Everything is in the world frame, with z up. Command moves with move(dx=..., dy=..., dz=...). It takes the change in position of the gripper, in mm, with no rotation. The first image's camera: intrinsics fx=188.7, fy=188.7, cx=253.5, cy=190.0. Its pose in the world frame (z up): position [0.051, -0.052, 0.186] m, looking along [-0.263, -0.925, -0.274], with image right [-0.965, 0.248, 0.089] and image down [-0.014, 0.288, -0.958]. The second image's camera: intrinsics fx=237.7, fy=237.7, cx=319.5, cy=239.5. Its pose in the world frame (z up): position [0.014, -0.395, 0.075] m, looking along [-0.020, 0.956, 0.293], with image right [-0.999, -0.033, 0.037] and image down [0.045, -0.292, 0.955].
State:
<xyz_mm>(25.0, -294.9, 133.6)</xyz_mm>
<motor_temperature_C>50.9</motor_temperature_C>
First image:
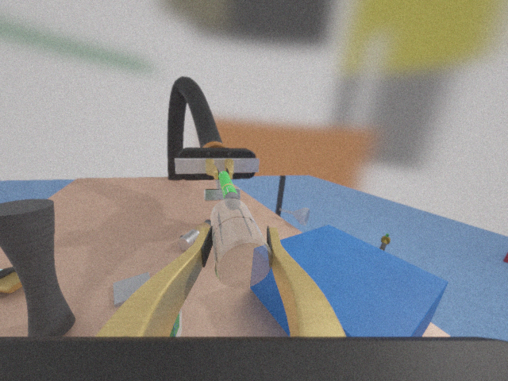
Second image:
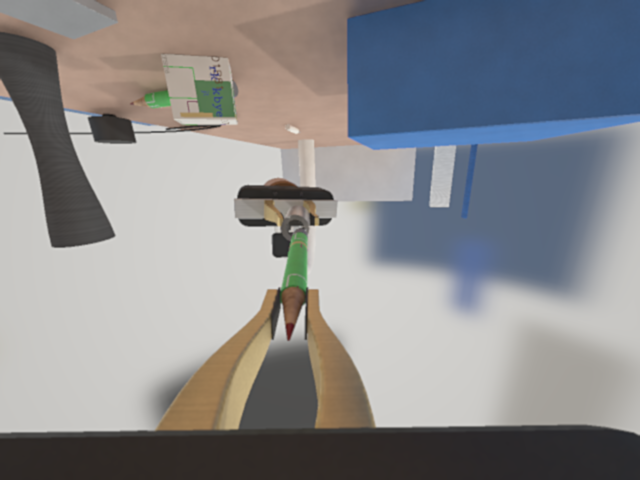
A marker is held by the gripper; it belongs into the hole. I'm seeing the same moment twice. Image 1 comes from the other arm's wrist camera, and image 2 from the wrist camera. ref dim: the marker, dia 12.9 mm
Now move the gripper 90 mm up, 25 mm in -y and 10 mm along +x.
move(dx=10.0, dy=-25.0, dz=90.0)

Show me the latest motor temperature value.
50.9 C
